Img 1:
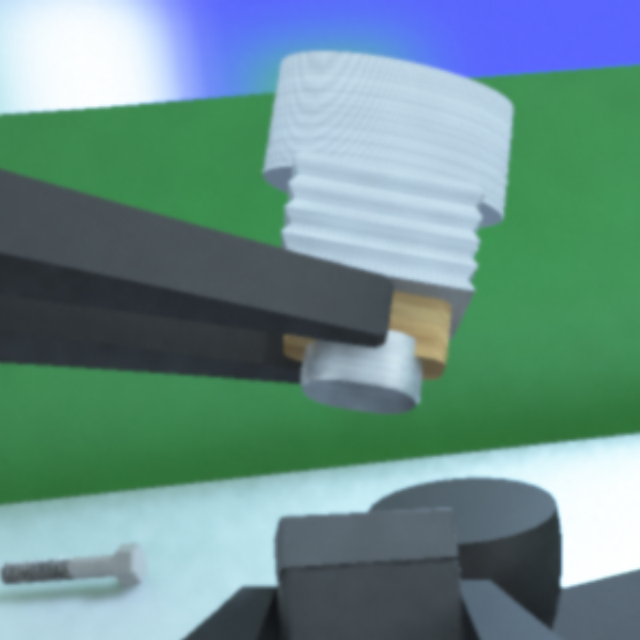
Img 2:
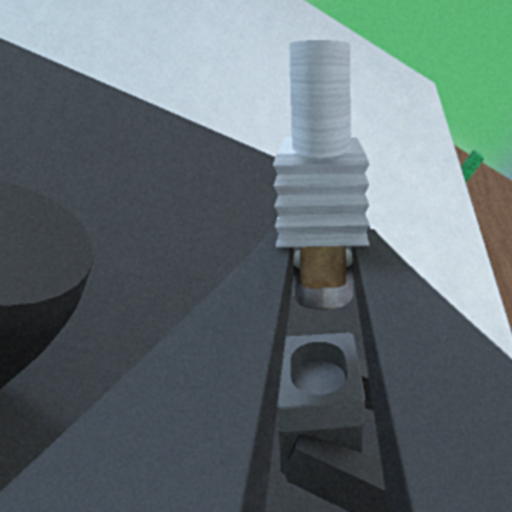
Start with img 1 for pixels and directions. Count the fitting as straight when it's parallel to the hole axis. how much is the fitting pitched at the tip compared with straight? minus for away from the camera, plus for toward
+2°

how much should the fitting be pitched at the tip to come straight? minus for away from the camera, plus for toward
-2°

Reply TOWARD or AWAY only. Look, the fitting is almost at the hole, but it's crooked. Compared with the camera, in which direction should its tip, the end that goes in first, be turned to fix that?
AWAY

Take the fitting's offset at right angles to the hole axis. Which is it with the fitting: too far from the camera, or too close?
Too close to the camera, 1.4 mm.

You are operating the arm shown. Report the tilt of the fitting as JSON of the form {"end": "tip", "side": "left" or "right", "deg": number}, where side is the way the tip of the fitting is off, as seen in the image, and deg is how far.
{"end": "tip", "side": "left", "deg": 11}

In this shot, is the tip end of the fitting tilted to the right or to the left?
It's tilted to the left.

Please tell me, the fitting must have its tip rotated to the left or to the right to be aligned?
To the right.

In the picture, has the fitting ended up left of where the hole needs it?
No

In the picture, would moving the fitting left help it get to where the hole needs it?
Yes

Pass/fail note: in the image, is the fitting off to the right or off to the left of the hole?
Off to the right
